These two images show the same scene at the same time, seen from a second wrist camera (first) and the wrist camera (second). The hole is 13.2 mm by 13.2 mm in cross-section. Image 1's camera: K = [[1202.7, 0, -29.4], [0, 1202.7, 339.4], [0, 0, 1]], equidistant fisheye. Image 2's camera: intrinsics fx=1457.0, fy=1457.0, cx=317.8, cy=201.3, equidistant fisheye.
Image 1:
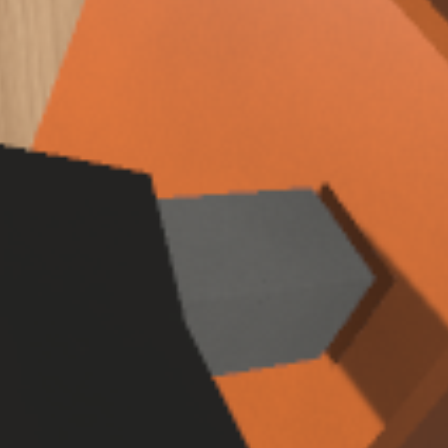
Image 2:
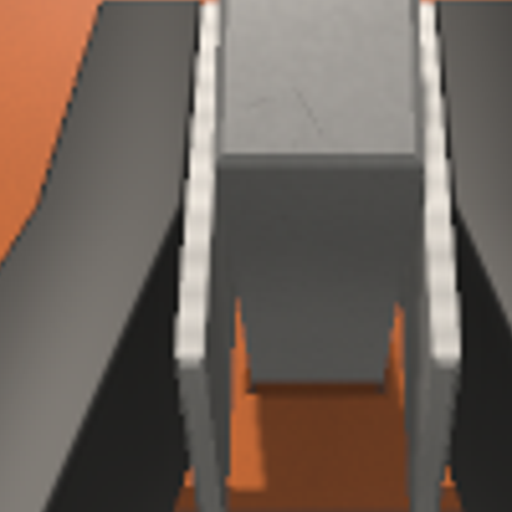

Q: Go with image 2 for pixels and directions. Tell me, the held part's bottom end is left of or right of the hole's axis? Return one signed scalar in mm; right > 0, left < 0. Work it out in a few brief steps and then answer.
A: Tip at (317, 320), hole at (316, 326)
Gap along the axis ≈ 1.1 mm
Pushed straight in, it lands at (317, 323)
Its miss has a component of 1.1 px right
Scale that way ≈ 10.41 px/mm
Offset = 1.1 / 10.41 = 0.1 mm
Final answer: 0.1
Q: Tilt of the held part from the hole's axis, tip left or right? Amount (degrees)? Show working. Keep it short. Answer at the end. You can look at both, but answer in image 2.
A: Tip at (317, 320)
50 mm back along its center line: (318, 110)
If it were straight, that would be at (317, 108)
The difference has a component of 1.5 px right
At about 15.87 px/mm, that's 1.5 / 15.87 = 0.1 mm
Its tail end leans asin(0.1 / 50) = 0° that way
Final answer: 0 degrees
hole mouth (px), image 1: (330, 275)
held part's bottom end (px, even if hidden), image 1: (321, 273)
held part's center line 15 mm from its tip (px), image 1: (201, 287)
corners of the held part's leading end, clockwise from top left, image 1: (317, 196), (373, 277), (323, 349), (273, 269)
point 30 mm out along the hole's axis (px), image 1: (73, 307)
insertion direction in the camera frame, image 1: [0.91, -0.12, 0.40]
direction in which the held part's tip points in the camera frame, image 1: [0.91, -0.12, 0.40]
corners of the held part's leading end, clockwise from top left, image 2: (260, 265), (374, 265), (375, 376), (259, 376)
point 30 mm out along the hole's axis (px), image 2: (315, 223)
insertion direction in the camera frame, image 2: [0.00, 0.34, 0.94]
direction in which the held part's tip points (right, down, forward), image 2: [0.00, 0.34, 0.94]
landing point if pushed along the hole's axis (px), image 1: (328, 272)
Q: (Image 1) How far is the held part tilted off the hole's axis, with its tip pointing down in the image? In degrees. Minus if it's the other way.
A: 0
